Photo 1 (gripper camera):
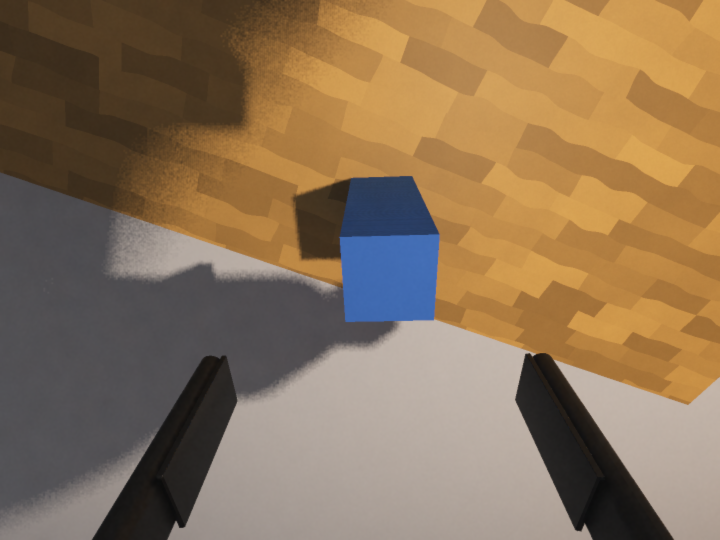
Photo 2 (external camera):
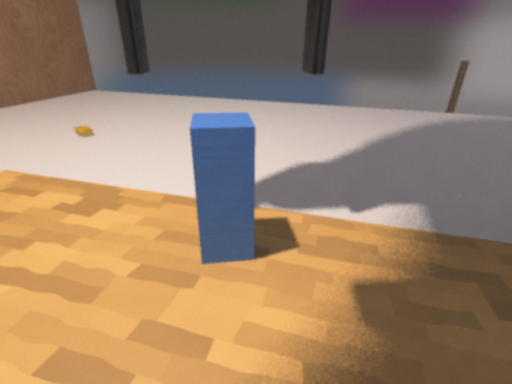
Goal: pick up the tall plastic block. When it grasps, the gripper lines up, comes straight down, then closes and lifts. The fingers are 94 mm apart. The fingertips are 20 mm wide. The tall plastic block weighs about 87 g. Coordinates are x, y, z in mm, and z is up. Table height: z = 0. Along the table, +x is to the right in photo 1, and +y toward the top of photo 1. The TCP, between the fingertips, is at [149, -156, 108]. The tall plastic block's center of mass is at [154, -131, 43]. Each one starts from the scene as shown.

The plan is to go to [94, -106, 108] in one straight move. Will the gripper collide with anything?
No

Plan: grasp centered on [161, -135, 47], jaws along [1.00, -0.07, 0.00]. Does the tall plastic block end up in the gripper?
Yes

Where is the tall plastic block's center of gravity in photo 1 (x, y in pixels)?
[384, 235]

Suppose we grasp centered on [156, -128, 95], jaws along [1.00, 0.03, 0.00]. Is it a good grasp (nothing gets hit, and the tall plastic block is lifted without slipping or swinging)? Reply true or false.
false

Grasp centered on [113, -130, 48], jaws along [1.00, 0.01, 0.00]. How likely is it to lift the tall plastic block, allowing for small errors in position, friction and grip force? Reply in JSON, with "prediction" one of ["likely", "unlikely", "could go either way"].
{"prediction": "unlikely"}

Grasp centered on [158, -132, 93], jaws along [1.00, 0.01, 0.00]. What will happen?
The fingers miss it, and close on air.

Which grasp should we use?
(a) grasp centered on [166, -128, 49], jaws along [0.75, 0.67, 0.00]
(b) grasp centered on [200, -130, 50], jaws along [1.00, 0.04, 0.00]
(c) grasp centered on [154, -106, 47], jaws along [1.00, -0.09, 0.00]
(a)
